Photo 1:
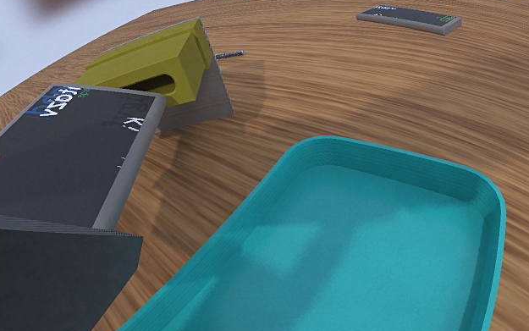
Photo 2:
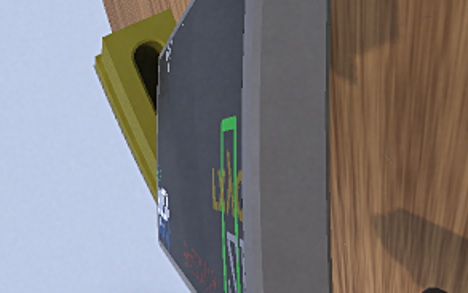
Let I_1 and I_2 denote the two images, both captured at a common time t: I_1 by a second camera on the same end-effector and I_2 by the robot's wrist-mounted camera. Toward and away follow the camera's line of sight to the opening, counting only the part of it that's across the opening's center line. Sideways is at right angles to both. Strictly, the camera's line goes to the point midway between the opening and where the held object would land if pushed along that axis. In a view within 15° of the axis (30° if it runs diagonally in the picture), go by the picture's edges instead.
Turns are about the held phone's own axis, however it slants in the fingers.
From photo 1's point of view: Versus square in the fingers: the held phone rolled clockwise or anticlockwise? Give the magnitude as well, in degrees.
Clockwise, 2°
